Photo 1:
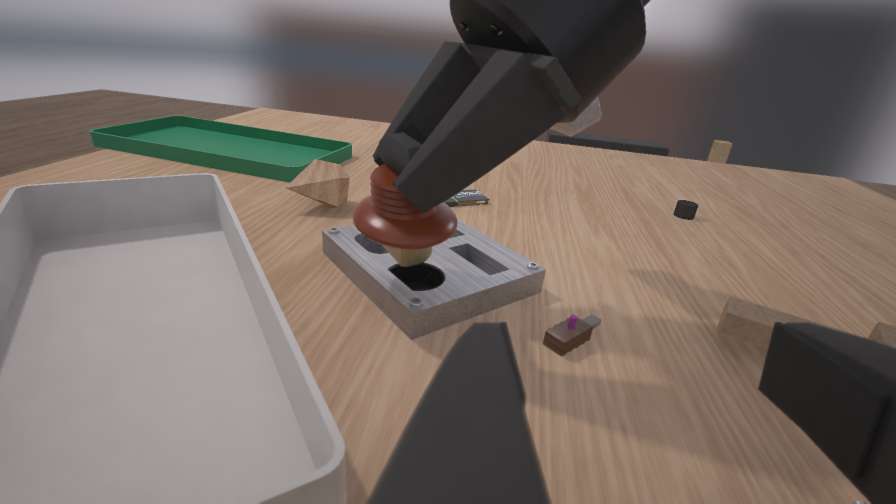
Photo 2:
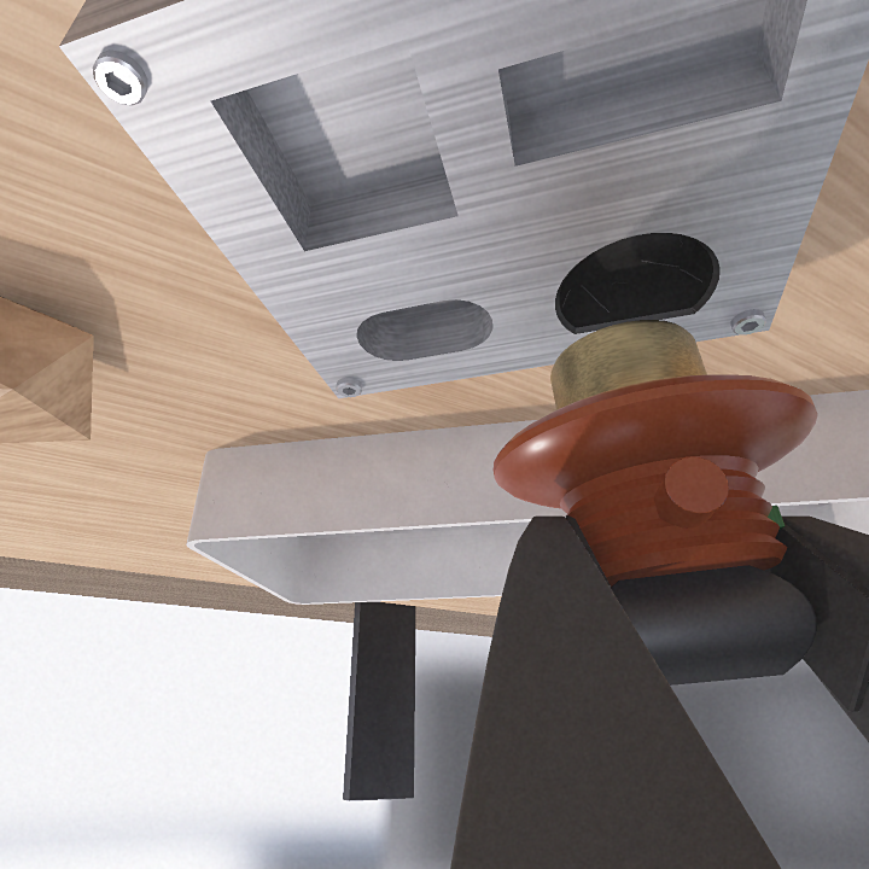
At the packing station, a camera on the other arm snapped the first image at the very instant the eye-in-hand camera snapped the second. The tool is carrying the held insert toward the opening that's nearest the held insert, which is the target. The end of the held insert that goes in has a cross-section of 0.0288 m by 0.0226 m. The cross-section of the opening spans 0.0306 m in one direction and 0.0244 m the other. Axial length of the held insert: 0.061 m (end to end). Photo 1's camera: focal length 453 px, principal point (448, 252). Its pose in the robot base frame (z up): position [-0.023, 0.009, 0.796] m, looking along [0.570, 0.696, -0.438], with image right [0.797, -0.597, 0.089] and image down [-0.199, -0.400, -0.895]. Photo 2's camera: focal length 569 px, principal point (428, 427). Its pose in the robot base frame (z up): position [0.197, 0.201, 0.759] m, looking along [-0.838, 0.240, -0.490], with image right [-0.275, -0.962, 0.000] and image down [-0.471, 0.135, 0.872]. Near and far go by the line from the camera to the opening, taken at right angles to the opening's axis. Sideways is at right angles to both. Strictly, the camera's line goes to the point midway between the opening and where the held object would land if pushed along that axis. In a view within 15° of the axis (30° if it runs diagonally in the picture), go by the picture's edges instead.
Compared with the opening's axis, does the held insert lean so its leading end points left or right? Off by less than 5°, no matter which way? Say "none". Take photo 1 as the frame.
none

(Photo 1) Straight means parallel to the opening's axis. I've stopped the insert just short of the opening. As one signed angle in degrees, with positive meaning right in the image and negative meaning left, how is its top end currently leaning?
-2.2°

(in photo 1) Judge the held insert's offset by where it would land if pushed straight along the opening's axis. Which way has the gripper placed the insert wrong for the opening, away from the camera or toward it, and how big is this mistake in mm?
Away from the camera, 2 mm.

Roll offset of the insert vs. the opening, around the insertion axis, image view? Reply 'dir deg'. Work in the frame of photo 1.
cw 4.9

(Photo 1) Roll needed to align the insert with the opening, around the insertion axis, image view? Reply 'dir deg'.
ccw 4.9

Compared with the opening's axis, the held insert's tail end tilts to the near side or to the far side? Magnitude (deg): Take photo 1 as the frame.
Near side, 5.9°

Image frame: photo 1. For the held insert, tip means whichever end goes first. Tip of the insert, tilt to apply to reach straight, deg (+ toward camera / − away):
5.9°

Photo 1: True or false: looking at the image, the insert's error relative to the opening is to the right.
False

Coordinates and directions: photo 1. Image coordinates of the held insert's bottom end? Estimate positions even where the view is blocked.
(404, 252)

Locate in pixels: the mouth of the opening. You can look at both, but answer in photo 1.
(415, 275)

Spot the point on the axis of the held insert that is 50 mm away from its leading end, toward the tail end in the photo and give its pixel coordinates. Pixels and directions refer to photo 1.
(405, 162)

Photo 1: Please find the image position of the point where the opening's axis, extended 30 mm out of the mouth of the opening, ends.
(418, 224)

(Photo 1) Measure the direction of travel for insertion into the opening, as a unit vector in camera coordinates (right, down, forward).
[-0.09, 0.89, 0.44]

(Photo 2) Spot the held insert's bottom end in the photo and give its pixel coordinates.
(619, 359)

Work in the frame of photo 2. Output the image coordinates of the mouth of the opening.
(634, 294)

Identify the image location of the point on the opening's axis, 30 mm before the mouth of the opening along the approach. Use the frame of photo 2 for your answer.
(663, 418)

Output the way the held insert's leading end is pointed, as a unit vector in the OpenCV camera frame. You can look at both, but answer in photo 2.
[-0.09, -0.90, 0.43]

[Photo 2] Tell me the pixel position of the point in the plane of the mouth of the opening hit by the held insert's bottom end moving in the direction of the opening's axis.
(609, 311)

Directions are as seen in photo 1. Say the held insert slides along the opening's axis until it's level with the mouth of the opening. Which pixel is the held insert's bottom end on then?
(403, 273)
